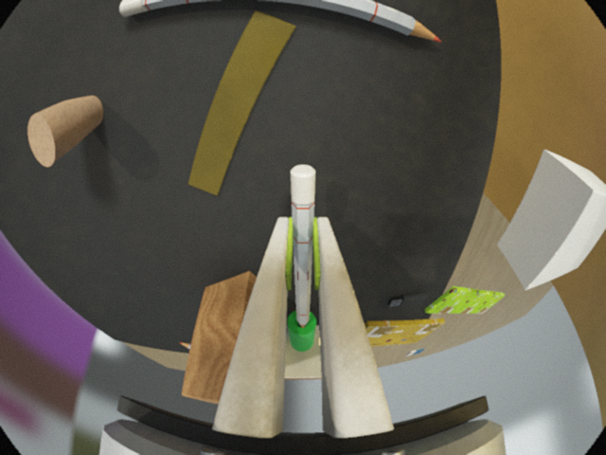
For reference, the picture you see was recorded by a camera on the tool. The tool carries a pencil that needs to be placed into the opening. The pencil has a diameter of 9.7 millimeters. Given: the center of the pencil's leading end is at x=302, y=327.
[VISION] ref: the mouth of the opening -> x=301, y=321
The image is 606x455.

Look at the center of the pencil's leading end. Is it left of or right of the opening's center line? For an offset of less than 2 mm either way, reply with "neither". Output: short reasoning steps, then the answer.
Leading end at x=302, y=327, opening at x=301, y=321
Gap along the axis ≈ 1.7 mm
Pushed straight in, it lands at x=302, y=328
Its miss has a component of 1.2 px right
Scale that way ≈ 1.14 px/mm
Offset = 1.2 / 1.14 = 1.1 mm
Answer: neither
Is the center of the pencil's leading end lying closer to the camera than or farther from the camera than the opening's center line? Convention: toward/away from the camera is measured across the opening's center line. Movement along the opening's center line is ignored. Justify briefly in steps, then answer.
Leading end at x=302, y=327, opening at x=301, y=321
Gap along the axis ≈ 1.7 mm
Pushed straight in, it lands at x=302, y=328
Its miss has a component of 6.4 px closer to the camera
Scale that way ≈ 1.01 px/mm
Offset = 6.4 / 1.01 = 6.3 mm
Answer: closer
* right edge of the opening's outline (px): x=307, y=321
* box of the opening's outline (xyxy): [296, 316, 307, 326]
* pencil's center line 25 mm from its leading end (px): x=302, y=315
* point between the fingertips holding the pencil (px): x=302, y=225
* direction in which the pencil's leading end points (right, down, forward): [0.00, 0.75, 0.66]
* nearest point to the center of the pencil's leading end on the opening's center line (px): x=301, y=321
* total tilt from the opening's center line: 0°
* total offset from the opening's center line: 6.4 mm
